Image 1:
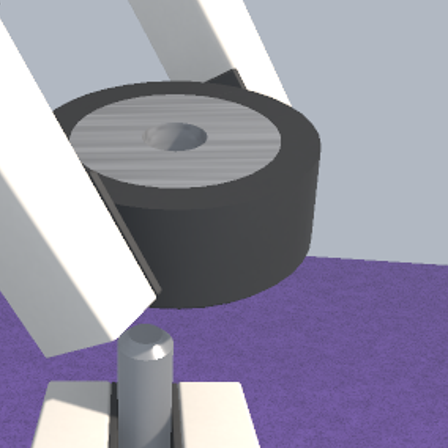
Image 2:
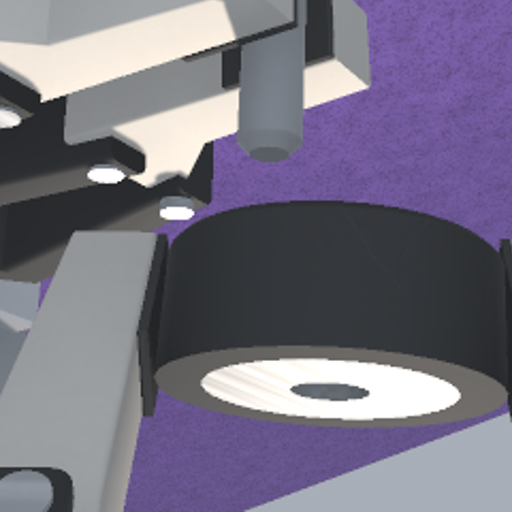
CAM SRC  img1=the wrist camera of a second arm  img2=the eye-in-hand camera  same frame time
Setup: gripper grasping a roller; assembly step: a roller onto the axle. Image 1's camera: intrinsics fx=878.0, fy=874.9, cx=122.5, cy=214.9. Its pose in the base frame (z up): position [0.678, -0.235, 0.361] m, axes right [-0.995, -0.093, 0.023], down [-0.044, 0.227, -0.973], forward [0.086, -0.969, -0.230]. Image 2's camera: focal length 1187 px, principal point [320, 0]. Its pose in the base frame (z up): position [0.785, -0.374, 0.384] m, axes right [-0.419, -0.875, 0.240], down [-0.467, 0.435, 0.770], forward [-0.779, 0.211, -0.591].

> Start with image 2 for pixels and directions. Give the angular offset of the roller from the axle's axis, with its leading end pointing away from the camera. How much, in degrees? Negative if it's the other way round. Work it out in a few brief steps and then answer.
If it were straight, the roller would be seen about 72° from end-on
It's seen about 72° from end-on
Its rear end leans 72 - 72 = 0°
Answer: 0

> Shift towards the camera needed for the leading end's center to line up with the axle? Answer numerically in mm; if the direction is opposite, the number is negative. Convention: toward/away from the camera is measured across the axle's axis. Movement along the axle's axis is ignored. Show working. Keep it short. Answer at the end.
Image 2: leading end at [336, 258], axle at [269, 154]
Image 1: leading end at [173, 231], axle at [145, 333]
Let g be the gap along the axis, d the offset away from image 2's camera, and s the offset to the right in image 2
s ≈ 7.1 mm
In image 2 it looks 10.0 mm out along the axis: 0.92 g + 0.39 d - 0.01 s = 10.0
In image 1 it looks 3.3 mm across the axis (right is positive): 0.87 d + 0.5 s = 3.3
Solving: g = 11.1 mm, d = -0.3 mm
Answer: -0.3

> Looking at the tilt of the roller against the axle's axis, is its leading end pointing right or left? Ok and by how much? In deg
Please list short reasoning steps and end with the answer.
Leading end at [336, 258]
10 mm back along its center line: [331, 359]
If it were straight, that would be at [335, 359]
The difference has a component of 3.7 px left
At about 10.48 px/mm, that's 3.7 / 10.48 = 0.4 mm
Its rear end leans asin(0.4 / 10) = 2° that way, so its leading end points right
Answer: right, 2°

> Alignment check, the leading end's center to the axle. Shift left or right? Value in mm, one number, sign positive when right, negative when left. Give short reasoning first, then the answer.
Leading end at [336, 258], axle at [269, 154]
Gap along the axis ≈ 11.0 mm
Pushed straight on, it lands at [336, 155]
Its miss has a component of 67.6 px right
Scale that way ≈ 9.57 px/mm
Offset = 67.6 / 9.57 = 7.1 mm
Answer: -7.1
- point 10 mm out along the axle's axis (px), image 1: [146, 265]
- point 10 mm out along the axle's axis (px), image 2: [265, 247]
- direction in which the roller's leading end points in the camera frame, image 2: [0.05, -0.86, 0.51]
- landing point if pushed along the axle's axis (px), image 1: [171, 304]
